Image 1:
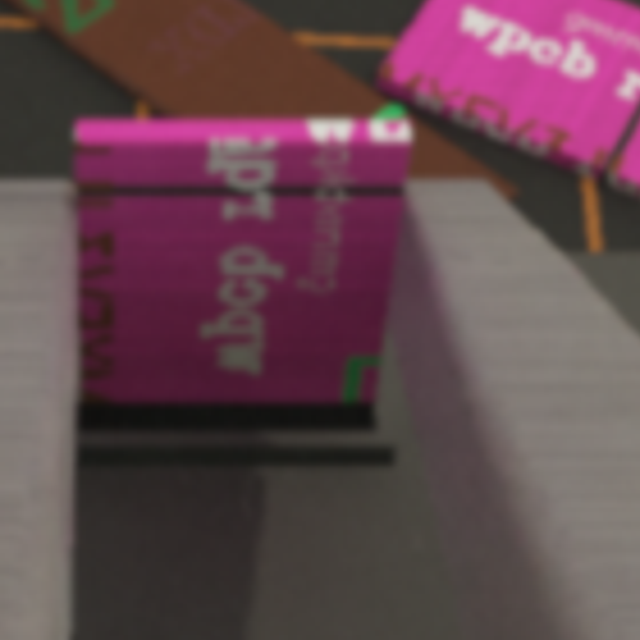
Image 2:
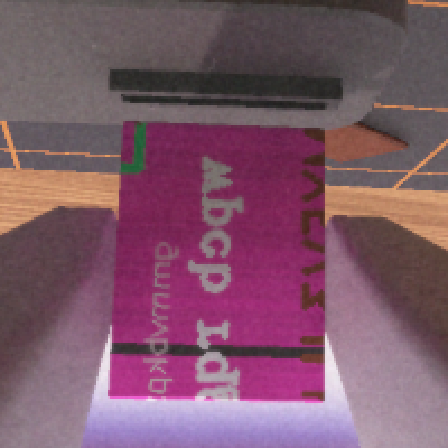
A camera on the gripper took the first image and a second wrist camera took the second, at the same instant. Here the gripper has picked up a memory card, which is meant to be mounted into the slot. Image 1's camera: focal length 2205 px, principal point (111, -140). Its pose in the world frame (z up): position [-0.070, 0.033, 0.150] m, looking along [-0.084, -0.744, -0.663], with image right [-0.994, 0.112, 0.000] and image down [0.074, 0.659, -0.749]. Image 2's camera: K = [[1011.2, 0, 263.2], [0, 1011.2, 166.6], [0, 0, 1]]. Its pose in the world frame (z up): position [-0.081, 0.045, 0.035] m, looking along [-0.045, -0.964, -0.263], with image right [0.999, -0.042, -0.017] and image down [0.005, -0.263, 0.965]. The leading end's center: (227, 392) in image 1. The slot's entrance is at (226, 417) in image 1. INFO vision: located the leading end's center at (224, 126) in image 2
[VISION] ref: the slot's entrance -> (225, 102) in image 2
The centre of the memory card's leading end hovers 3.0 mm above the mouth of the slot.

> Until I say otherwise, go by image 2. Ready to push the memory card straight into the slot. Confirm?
Yes. It's lined up and straight, so slide it straight in.
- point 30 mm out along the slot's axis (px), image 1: (240, 179)
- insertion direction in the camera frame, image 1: [0.00, 0.75, 0.66]
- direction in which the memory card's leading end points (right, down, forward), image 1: [0.00, 0.75, 0.66]
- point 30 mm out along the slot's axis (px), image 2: (218, 355)
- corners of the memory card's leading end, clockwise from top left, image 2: (123, 120), (325, 127), (322, 133), (124, 125)
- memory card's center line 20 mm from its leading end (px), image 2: (219, 293)
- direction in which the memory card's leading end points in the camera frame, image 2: [0.02, -0.96, 0.26]
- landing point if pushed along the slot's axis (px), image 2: (225, 103)
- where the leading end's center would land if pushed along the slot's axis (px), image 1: (226, 413)
